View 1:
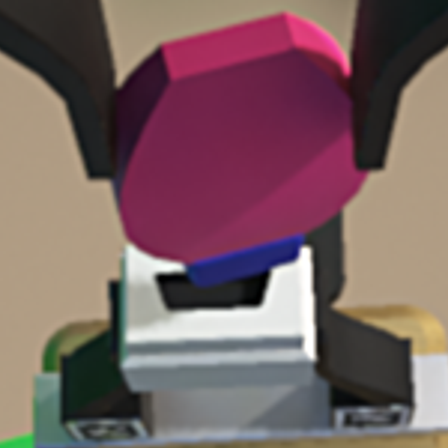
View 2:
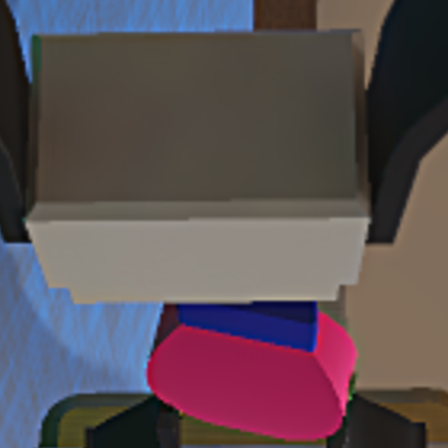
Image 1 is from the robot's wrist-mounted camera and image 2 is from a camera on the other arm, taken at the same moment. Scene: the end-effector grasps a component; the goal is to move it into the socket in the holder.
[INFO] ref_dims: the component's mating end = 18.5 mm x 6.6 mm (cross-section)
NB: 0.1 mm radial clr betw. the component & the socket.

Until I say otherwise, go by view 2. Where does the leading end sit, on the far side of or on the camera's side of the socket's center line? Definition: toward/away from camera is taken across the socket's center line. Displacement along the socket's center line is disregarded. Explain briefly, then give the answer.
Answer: Leading end at (251, 288), socket at (204, 233)
Gap along the axis ≈ 21.9 mm
Pushed straight in, it lands at (251, 207)
Its miss has a component of 25.0 px away from the camera
Scale that way ≈ 8.45 px/mm
Offset = 25.0 / 8.45 = 3.0 mm
So: far side
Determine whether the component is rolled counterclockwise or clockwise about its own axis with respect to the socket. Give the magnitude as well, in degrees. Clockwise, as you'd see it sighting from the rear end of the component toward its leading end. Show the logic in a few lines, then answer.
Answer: Across its leading end, its midline runs from (184, 274) to (318, 302)
Matched to the socket, that would run from (183, 289) to (319, 287)
So it's rolled about 13° counterclockwise
So: 13° counterclockwise
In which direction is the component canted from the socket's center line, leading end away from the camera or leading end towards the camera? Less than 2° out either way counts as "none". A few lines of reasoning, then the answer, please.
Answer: Leading end at (251, 288)
50 mm back along its center line: (250, 412)
If it were straight, that would be at (250, 412)
The difference has a component of 0.0 px away from the camera
At about 5.88 px/mm, that's 0.0 / 5.88 = 0.0 mm
Its rear end leans asin(0.0 / 50) = 0° that way
So: none
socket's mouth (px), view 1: (213, 289)
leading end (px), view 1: (243, 254)
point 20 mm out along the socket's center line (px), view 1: (206, 240)
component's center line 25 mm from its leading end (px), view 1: (237, 176)
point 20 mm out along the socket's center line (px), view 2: (210, 305)
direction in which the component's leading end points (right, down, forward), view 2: [-0.02, -0.24, -0.97]
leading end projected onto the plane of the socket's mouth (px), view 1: (247, 307)
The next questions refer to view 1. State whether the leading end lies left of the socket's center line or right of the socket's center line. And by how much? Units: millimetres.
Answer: 4.9 mm right
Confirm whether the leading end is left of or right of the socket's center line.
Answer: right
